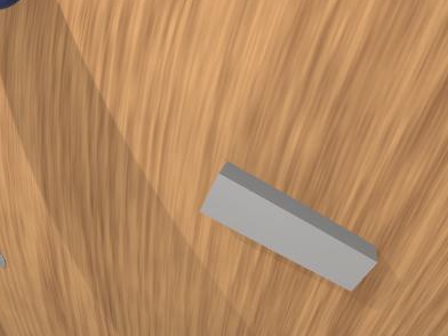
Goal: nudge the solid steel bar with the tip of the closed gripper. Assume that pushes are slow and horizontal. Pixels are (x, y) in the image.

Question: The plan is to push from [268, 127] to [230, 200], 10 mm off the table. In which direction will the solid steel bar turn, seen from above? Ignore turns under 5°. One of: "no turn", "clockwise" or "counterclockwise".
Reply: counterclockwise

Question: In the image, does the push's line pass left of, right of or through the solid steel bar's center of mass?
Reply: Left of it

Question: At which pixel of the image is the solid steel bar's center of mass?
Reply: [291, 229]
